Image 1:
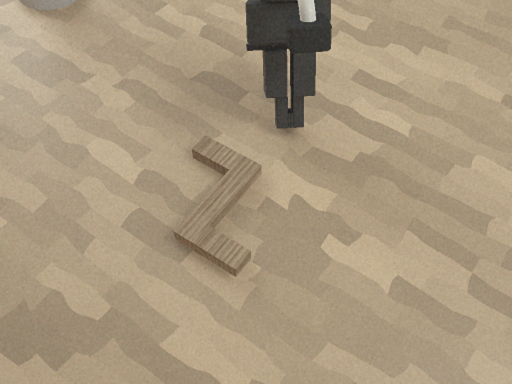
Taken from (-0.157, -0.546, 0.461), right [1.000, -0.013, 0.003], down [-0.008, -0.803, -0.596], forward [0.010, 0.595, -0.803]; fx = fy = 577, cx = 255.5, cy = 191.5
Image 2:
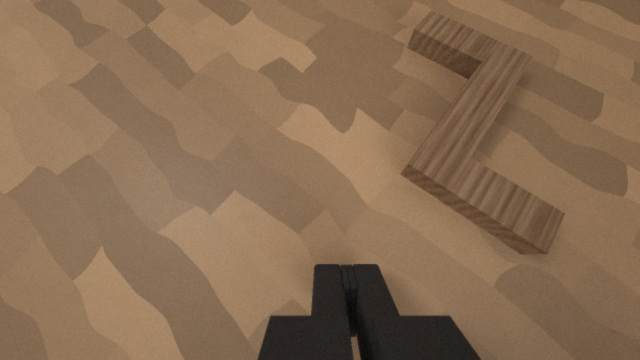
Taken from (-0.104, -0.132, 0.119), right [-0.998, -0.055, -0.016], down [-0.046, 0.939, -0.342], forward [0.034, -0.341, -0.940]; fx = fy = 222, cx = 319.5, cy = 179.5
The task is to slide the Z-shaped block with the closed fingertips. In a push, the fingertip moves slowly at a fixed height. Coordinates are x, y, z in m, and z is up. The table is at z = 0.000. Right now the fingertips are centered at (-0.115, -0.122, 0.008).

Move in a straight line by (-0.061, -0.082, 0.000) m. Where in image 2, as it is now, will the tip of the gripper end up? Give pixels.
(455, 134)

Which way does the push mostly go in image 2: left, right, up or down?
up

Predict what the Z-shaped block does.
It slides along with almost no turn.
